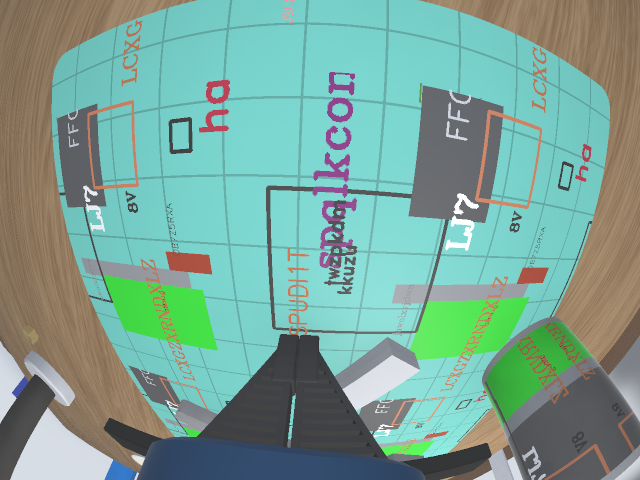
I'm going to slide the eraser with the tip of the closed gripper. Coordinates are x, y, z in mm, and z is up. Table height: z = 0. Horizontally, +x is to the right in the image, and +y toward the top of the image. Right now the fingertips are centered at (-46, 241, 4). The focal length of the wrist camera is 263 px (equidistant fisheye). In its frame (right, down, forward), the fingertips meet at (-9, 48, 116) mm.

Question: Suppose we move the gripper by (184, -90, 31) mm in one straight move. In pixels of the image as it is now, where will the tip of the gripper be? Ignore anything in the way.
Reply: (538, 422)

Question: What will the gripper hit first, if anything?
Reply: The eraser

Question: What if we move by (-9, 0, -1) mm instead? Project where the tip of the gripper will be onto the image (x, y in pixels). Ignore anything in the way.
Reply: (280, 341)

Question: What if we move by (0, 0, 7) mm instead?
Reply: (298, 353)
